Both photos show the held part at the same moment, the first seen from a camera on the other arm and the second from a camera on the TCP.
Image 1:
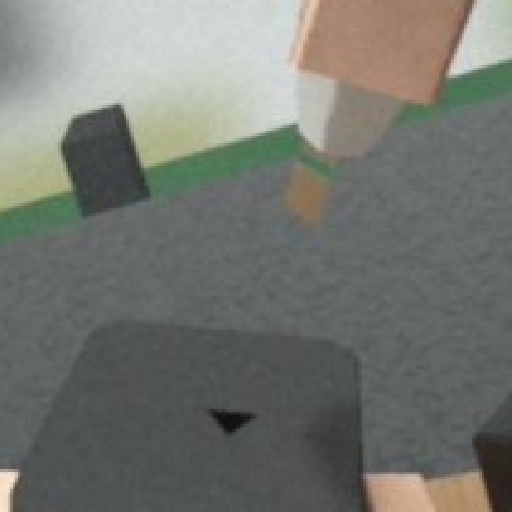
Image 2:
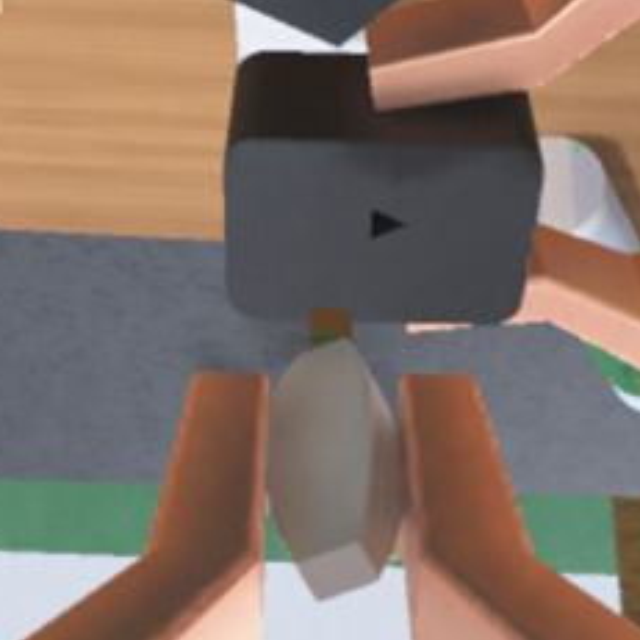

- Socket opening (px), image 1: (231, 419)
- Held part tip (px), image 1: (306, 212)
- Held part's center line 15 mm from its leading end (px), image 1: (348, 84)
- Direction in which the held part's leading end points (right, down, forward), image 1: [-0.24, 0.91, 0.35]
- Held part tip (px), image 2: (329, 317)
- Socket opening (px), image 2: (383, 224)
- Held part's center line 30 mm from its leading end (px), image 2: (335, 517)
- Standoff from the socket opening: 22.0 mm
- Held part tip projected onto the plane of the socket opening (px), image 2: (331, 187)
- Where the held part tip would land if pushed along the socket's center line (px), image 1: (293, 391)

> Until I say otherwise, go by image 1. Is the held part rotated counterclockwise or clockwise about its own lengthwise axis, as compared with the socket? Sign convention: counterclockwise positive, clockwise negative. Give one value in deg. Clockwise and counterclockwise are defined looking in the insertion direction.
+25

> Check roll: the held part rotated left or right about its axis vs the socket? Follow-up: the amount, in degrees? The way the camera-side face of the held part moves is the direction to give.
Right, 25 degrees

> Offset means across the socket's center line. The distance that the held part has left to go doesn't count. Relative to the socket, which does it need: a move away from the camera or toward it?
toward

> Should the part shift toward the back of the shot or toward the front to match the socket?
Toward the front

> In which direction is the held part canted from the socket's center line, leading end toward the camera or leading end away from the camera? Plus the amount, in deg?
Away, 2 degrees

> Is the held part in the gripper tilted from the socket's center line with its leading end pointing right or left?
Left

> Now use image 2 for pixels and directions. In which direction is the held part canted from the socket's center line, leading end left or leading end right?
Left

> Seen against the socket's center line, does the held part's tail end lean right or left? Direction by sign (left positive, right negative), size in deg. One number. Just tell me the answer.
-2
